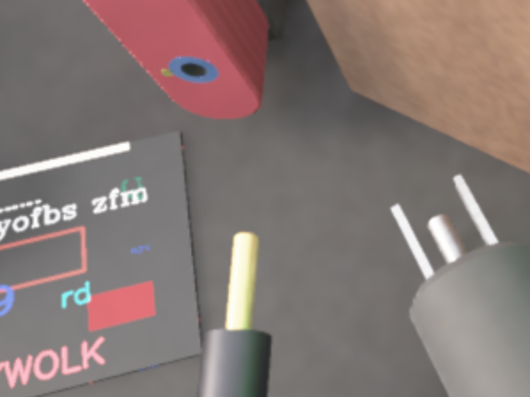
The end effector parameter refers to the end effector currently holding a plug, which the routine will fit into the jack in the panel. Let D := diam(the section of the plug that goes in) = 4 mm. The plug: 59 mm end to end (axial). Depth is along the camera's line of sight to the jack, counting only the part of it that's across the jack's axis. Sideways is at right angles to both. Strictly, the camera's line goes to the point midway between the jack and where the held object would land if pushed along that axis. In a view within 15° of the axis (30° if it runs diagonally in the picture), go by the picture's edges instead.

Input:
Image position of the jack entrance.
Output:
[193, 69]

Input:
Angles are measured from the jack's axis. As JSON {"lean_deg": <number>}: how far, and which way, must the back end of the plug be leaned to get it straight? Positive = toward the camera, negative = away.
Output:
{"lean_deg": 2.6}

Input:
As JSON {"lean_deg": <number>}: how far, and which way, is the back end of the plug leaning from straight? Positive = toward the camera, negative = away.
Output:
{"lean_deg": -2.6}

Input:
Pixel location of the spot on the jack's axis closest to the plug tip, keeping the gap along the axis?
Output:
[171, 250]

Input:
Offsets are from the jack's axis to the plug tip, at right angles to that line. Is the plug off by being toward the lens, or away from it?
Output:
Toward the lens, 11 mm.

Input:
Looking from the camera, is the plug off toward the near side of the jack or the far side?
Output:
Near side

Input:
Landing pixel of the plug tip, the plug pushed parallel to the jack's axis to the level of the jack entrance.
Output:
[262, 51]

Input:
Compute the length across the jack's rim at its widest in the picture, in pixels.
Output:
27

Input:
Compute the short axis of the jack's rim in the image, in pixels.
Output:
13

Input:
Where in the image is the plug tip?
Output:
[247, 234]
